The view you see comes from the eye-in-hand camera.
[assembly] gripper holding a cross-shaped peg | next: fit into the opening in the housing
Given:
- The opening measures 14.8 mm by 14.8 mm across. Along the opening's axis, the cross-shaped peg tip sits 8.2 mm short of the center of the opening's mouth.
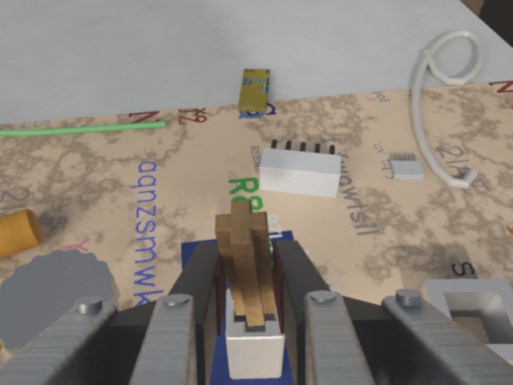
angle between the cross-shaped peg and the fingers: 46°
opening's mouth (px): [254, 311]
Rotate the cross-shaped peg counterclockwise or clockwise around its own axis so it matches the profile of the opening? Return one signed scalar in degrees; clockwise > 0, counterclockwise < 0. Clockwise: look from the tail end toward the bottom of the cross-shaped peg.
0
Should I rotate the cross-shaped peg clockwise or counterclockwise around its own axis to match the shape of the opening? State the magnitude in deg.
0°
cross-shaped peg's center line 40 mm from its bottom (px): [244, 241]
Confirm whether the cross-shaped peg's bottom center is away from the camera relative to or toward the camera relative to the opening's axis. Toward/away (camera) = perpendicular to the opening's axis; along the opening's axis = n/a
toward
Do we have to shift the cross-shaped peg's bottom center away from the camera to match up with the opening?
yes
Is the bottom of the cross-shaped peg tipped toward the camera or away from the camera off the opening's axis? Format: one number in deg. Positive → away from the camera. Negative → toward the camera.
5
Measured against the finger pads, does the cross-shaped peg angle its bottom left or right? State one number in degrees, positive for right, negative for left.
4
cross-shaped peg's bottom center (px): [255, 307]
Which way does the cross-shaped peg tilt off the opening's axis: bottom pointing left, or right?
right
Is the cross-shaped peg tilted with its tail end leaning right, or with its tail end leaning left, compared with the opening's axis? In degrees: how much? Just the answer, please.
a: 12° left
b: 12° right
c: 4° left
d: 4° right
c
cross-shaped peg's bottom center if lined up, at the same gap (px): [254, 299]
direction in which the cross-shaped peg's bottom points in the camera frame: [0.07, 0.63, 0.78]
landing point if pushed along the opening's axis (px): [255, 319]
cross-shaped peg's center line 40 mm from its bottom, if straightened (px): [255, 231]
